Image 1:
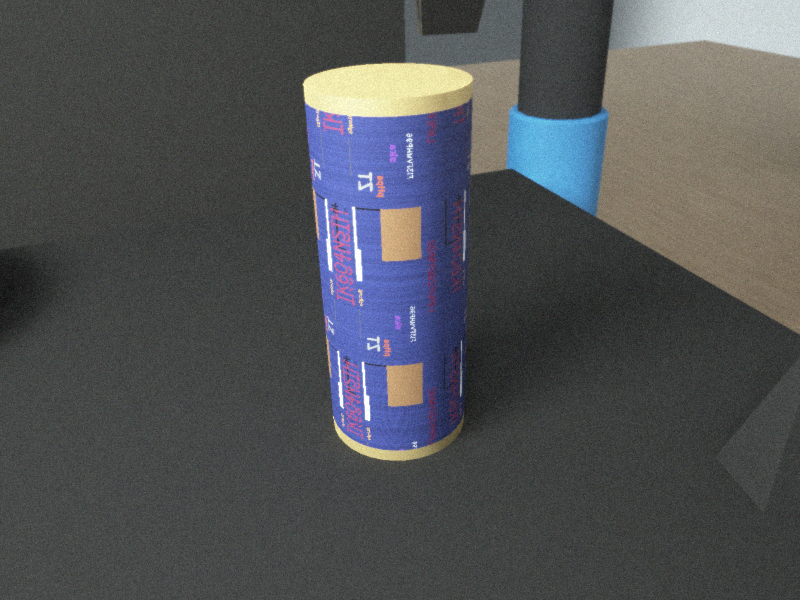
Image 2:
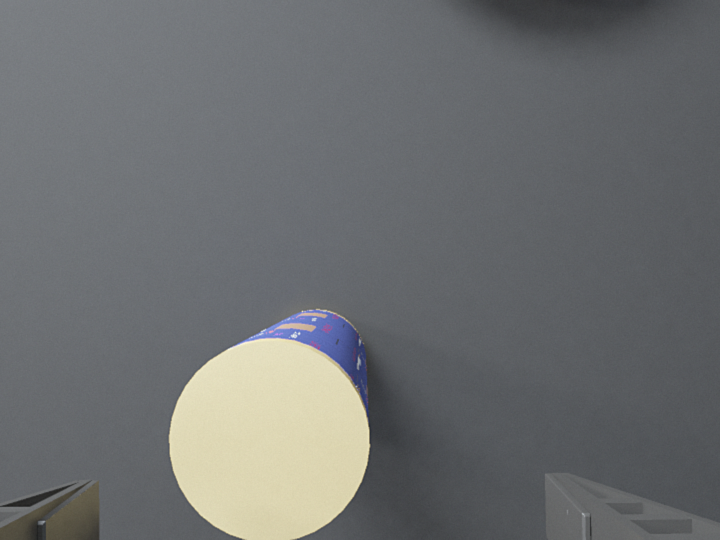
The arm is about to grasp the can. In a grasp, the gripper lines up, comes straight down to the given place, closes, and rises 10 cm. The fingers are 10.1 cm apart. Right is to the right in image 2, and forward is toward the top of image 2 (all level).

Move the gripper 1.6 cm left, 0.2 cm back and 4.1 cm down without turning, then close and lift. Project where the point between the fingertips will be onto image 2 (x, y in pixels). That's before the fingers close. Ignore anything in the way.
(281, 452)

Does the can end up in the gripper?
Yes
